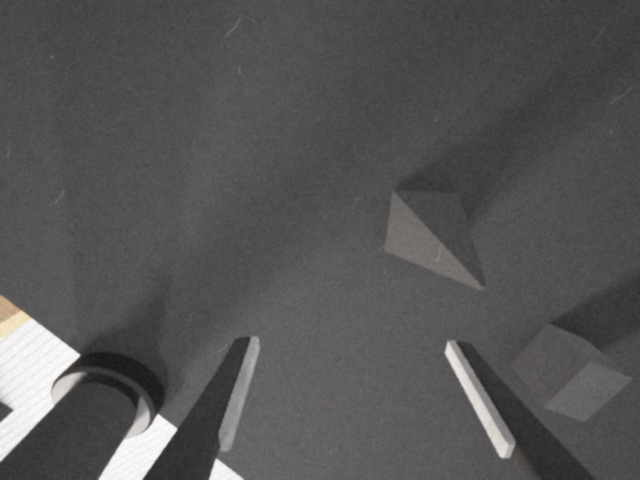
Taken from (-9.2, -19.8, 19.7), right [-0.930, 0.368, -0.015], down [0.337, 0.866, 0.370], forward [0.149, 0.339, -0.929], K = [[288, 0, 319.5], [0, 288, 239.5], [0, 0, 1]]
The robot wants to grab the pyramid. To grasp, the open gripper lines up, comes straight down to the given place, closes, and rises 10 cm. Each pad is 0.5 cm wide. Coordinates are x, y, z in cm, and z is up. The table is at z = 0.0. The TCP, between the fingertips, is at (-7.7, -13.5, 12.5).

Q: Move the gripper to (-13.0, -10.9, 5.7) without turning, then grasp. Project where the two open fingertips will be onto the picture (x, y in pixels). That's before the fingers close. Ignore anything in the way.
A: (396, 263) and (506, 265)

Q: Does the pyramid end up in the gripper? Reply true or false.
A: true
